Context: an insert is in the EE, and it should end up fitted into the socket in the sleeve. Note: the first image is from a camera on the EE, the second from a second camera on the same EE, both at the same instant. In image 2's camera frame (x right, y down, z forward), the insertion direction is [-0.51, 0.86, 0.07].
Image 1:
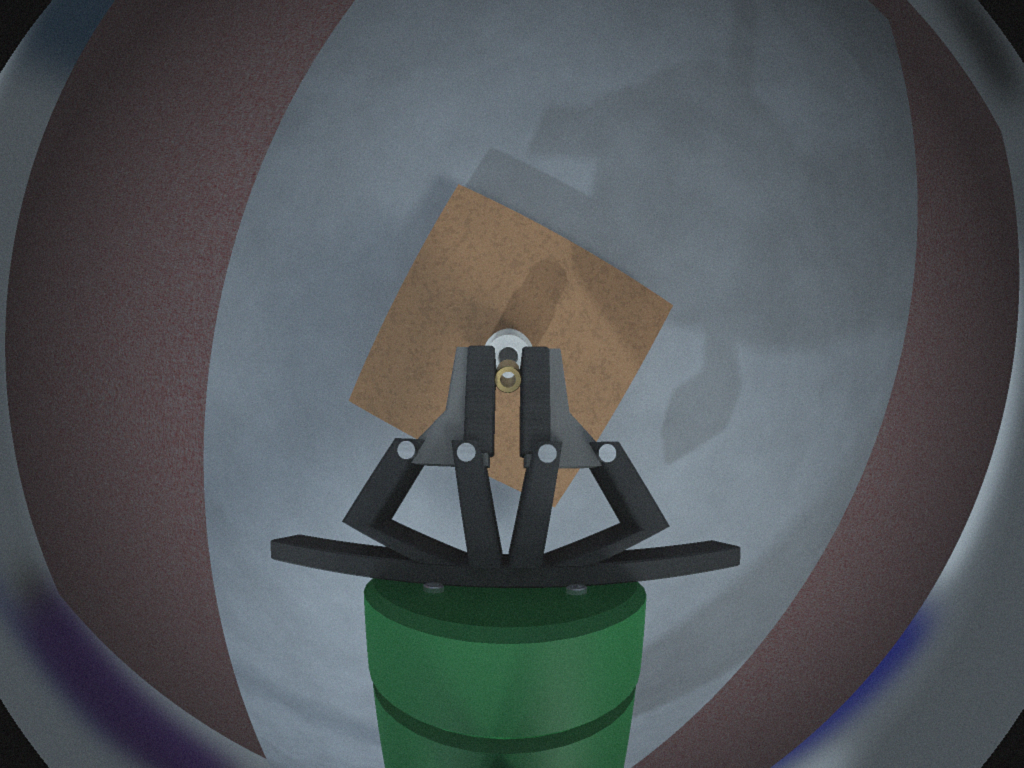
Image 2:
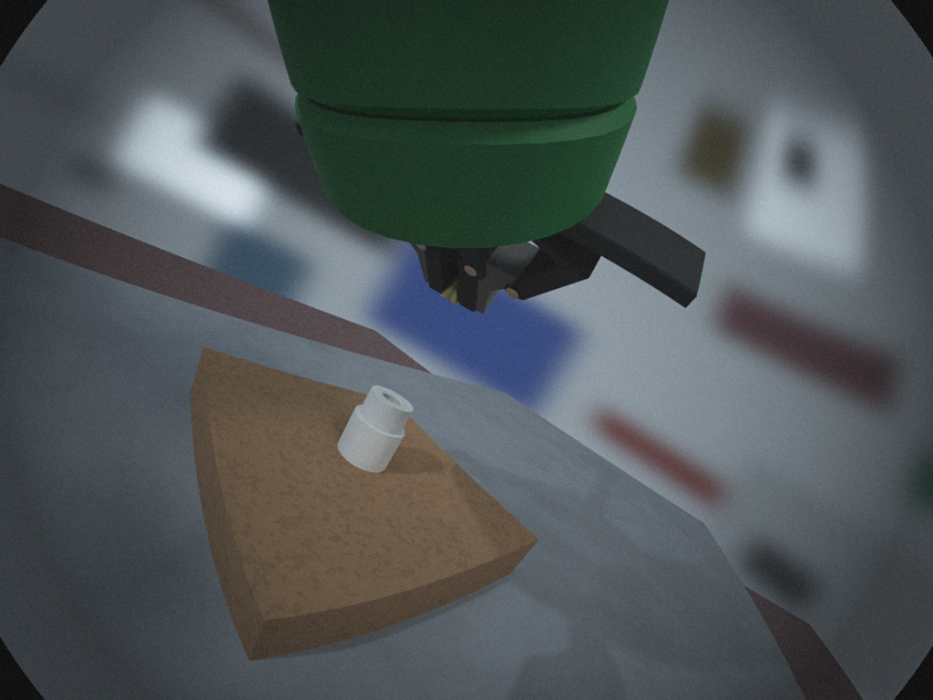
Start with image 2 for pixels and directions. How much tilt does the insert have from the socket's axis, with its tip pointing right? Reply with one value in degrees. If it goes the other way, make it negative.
0
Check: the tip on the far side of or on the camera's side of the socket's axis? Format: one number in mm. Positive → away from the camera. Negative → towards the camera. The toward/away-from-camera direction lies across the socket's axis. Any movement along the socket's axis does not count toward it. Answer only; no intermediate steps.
0.0
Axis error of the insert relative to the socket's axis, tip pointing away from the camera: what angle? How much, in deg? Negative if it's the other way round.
0
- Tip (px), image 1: (508, 371)
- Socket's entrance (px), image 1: (508, 356)
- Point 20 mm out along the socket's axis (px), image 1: (508, 362)
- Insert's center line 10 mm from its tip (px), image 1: (508, 376)
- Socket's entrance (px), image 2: (392, 398)
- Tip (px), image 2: (448, 300)
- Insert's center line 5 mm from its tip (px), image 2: (455, 289)
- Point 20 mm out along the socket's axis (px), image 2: (416, 355)
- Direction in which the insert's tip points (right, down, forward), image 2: [-0.51, 0.86, 0.07]
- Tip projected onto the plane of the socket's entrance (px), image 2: (392, 398)
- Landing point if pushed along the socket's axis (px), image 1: (508, 356)
